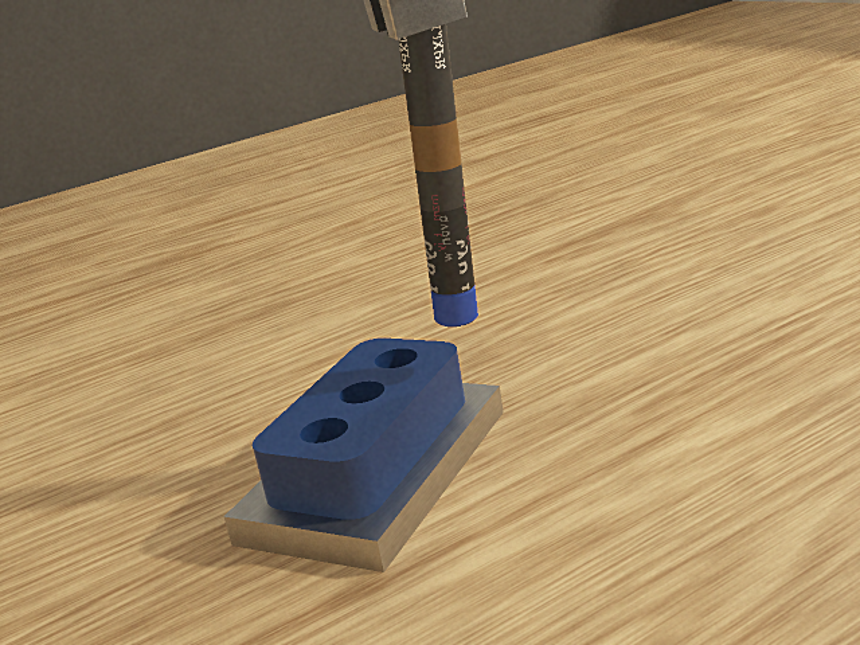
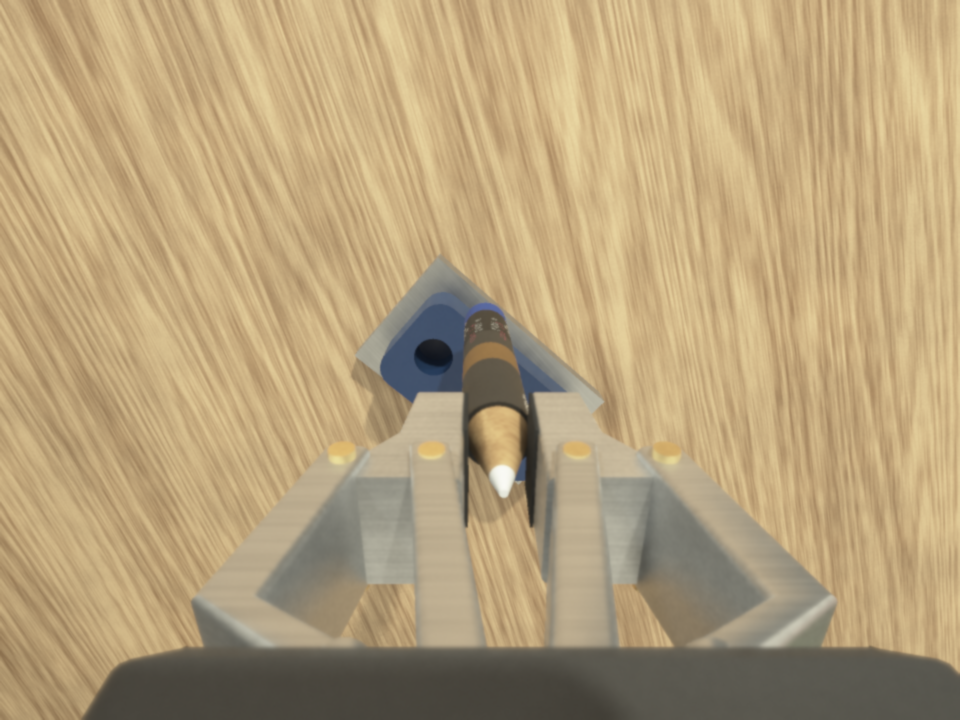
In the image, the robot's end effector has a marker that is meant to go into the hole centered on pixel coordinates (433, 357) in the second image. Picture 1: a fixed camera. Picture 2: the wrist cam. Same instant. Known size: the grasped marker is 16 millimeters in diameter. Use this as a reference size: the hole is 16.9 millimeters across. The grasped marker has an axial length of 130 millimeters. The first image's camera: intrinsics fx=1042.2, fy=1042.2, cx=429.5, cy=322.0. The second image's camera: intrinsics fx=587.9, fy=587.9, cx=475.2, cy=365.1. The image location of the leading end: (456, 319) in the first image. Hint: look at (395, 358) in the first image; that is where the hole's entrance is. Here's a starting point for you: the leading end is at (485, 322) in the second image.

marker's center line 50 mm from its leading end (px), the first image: (440, 186)
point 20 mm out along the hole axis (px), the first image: (387, 311)
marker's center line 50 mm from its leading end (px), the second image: (489, 360)
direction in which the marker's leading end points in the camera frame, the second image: [-0.01, -0.30, 0.95]
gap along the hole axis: 19.4 mm
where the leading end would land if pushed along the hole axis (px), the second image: (484, 310)
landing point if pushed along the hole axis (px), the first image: (464, 366)

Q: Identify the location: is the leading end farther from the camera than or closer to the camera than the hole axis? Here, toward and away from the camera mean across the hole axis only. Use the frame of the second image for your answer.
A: closer

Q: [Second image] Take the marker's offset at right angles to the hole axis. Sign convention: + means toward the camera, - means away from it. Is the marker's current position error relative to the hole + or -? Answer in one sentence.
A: The error is +.

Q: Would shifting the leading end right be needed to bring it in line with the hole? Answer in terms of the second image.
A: no

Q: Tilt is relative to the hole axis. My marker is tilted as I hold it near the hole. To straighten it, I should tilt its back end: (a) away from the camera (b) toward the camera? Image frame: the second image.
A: a

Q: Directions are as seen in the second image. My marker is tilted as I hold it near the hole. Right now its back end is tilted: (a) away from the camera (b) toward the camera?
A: b
